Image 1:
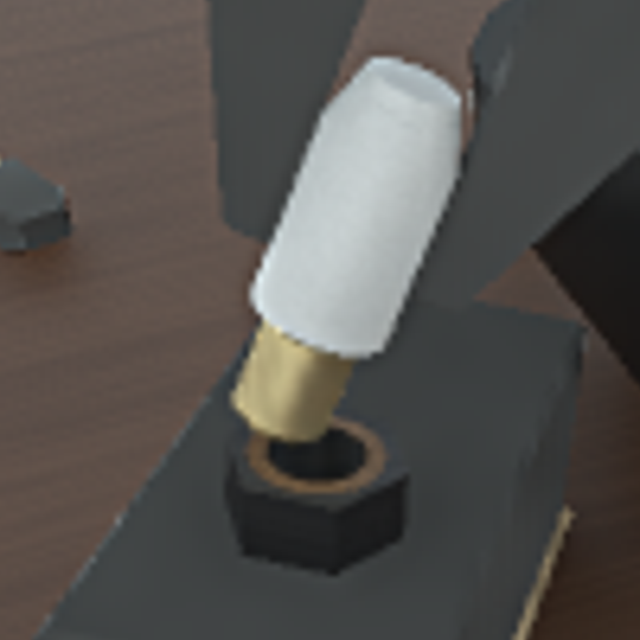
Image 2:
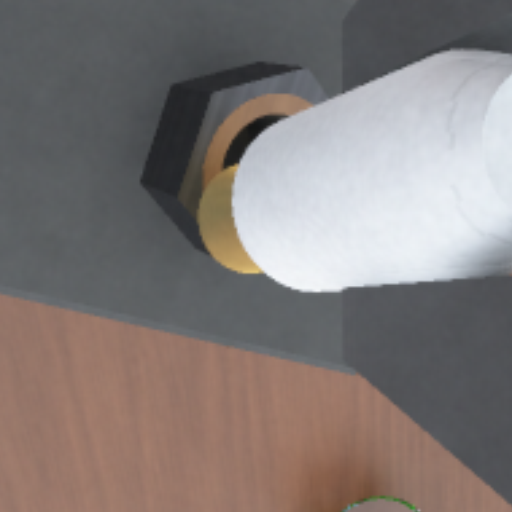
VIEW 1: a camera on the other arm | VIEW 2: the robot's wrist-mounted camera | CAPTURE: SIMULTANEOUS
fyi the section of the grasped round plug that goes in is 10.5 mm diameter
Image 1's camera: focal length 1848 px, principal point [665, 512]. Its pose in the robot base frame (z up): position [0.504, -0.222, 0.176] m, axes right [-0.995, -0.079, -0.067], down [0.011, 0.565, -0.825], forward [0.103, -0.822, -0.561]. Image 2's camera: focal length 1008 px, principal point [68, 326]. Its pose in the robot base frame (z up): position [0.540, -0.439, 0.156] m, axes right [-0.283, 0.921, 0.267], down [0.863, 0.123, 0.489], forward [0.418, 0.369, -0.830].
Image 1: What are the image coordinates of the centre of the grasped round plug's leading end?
[275, 423]
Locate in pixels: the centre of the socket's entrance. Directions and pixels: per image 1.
[317, 453]
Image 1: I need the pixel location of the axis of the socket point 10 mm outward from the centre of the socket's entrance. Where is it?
[320, 375]
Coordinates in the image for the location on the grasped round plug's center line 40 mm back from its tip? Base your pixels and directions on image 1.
[409, 96]
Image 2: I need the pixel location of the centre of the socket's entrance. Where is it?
[271, 170]
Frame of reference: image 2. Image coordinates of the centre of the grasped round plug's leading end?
[242, 220]
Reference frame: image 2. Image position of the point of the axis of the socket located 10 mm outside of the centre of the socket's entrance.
[329, 188]
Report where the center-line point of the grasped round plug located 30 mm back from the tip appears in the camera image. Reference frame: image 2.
[431, 175]
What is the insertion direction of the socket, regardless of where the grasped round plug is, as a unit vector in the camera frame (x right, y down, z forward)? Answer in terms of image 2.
[-0.34, -0.30, 0.89]
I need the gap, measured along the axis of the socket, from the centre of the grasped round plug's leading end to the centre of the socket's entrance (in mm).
1.3 mm
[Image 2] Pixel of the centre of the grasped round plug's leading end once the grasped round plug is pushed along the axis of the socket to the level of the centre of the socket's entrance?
[236, 217]
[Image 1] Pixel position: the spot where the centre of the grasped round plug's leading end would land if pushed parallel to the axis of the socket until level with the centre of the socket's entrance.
[275, 433]
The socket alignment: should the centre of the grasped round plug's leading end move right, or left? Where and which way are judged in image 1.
right
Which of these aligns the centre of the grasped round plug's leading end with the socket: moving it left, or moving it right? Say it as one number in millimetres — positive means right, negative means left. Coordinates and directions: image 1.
4.5
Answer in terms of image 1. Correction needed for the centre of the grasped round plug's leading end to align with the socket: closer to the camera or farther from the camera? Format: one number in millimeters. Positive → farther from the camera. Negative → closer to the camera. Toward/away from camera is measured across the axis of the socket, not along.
-3.5
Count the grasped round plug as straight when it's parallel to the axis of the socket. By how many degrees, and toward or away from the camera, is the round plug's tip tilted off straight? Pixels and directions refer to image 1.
4 degrees, toward the camera.
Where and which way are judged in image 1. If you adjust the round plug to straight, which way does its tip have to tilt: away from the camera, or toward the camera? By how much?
Away from the camera, 4 degrees
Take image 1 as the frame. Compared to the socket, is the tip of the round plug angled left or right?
Left.
